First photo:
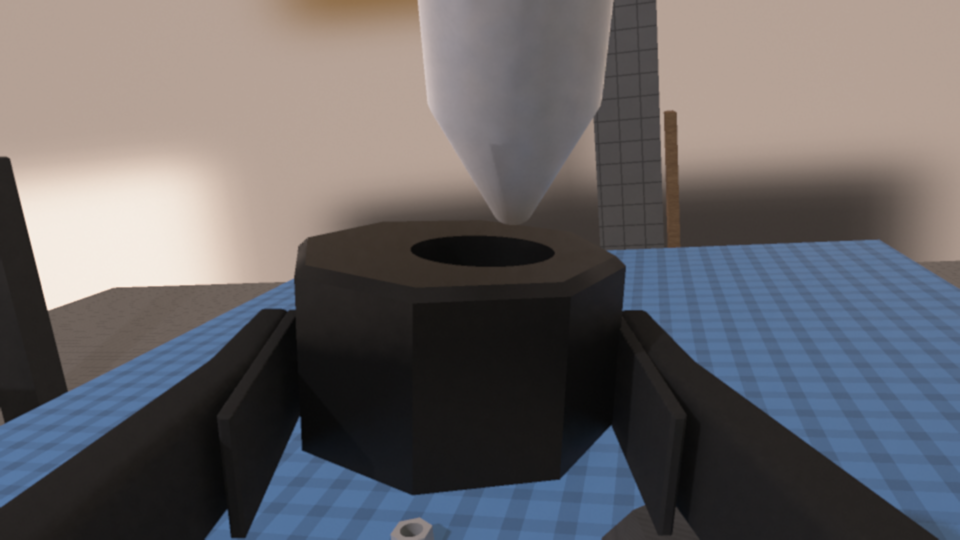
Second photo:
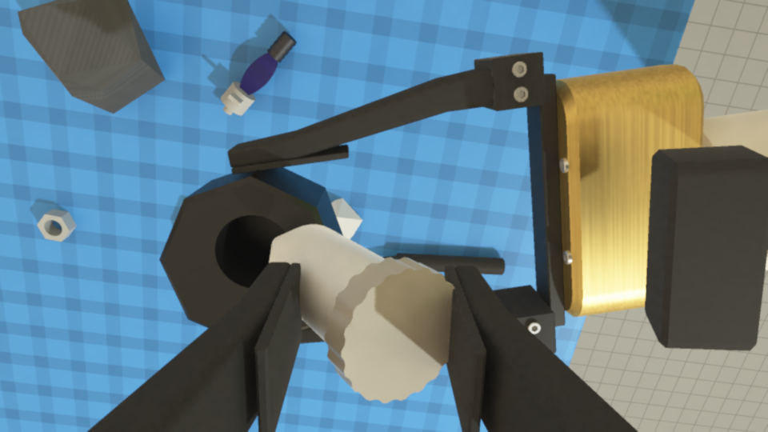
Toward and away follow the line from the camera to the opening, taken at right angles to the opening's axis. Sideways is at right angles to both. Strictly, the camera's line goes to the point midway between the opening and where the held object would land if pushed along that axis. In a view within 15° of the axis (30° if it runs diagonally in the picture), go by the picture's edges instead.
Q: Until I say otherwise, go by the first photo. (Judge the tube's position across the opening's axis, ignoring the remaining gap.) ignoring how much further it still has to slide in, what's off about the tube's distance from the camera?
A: it's too close
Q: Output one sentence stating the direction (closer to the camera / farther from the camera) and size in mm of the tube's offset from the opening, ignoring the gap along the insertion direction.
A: The tube is 10.9 mm closer to the camera.
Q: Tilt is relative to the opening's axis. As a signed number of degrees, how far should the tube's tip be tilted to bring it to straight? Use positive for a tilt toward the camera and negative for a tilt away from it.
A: +31°
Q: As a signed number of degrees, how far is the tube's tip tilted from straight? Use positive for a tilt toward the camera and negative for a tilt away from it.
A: -31°
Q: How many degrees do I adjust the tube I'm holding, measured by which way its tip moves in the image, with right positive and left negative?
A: -2°
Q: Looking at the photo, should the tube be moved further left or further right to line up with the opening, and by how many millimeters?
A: Further left, 4.8 mm
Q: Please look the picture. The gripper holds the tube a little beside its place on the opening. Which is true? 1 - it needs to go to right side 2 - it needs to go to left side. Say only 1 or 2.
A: 2
